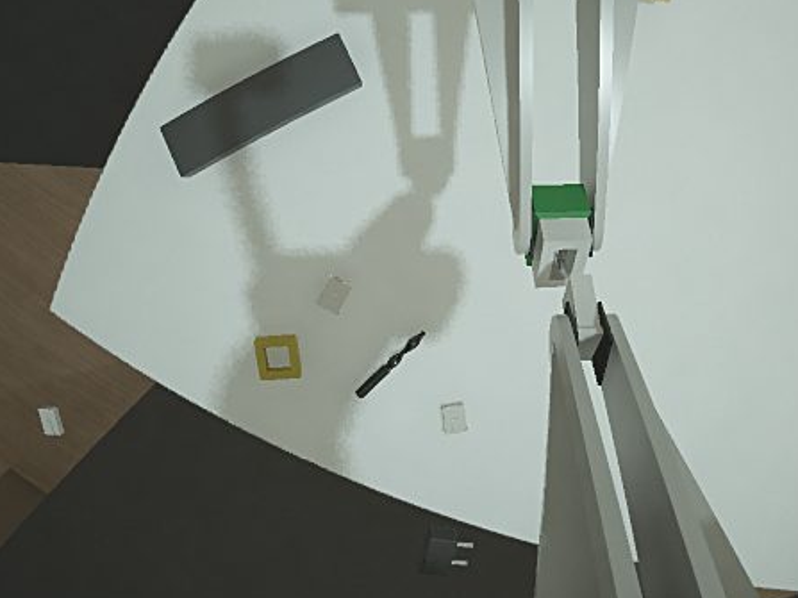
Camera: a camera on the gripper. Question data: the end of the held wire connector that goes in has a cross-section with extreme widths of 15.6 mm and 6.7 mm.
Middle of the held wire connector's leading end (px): (576, 287)
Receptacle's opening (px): (562, 265)
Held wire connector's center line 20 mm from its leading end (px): (584, 344)
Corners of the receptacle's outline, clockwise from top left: (555, 249), (577, 248), (569, 279), (548, 280)
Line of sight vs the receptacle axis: 54°
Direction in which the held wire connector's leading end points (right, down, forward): [-0.04, -0.75, 0.66]
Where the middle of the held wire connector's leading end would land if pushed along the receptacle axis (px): (570, 262)
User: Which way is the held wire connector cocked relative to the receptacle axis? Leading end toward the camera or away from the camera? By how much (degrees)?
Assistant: Toward, 2°
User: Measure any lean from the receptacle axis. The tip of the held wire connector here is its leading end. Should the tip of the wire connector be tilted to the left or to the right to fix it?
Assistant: The tip should be tilted to the left.
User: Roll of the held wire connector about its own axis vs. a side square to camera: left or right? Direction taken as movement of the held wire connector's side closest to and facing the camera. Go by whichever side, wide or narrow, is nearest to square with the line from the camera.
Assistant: Right
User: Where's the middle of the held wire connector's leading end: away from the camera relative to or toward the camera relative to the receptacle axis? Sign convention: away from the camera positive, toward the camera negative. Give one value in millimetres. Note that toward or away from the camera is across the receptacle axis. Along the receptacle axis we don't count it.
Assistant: -0.6
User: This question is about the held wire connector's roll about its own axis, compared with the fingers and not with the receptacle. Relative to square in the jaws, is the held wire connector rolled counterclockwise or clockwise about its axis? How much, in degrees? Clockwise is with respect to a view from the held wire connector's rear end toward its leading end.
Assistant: 0°
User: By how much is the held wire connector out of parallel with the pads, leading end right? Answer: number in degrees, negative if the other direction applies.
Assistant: 0
